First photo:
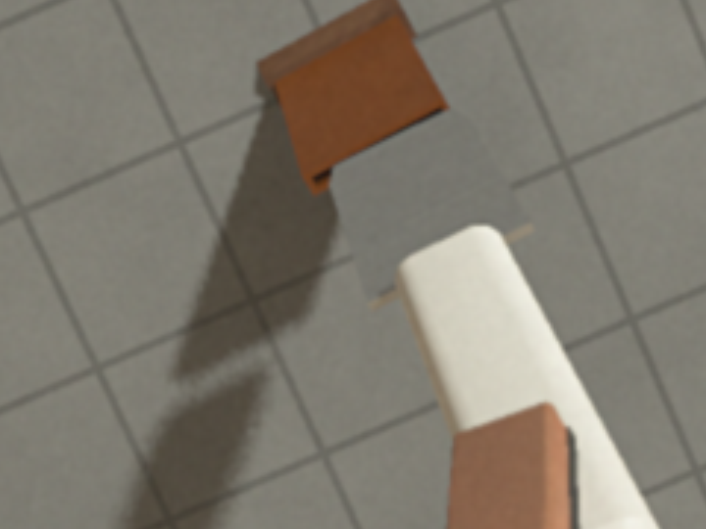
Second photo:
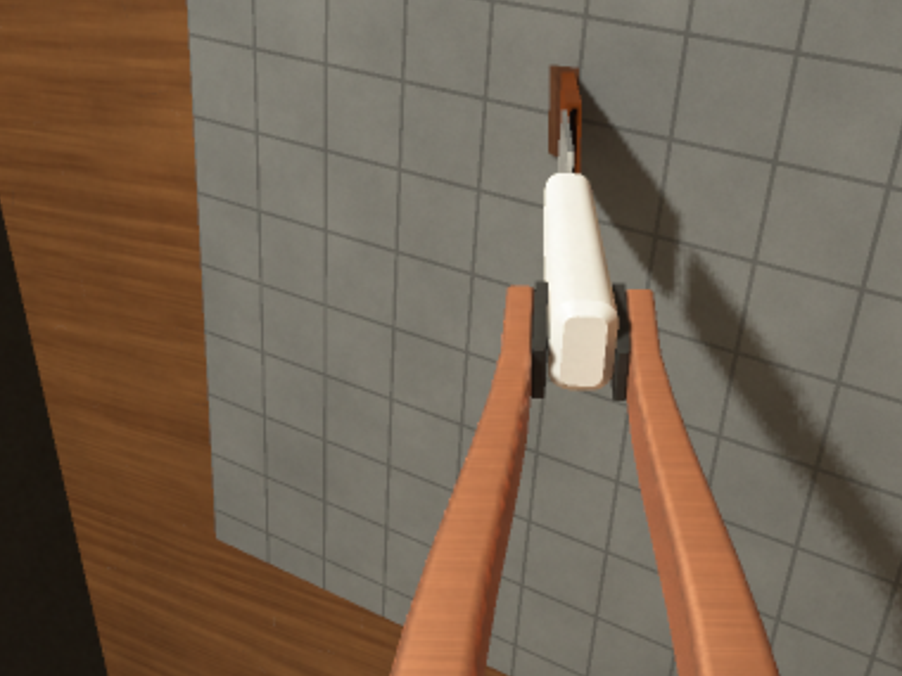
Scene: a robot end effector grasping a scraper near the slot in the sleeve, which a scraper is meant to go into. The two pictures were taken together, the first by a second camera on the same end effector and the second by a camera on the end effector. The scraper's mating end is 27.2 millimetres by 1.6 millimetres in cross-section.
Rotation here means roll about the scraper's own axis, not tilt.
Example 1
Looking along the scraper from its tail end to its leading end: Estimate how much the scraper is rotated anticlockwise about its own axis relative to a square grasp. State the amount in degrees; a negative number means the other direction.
-2.4

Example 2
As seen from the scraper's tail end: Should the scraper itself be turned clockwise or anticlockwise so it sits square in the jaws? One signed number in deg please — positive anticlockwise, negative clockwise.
+2.4
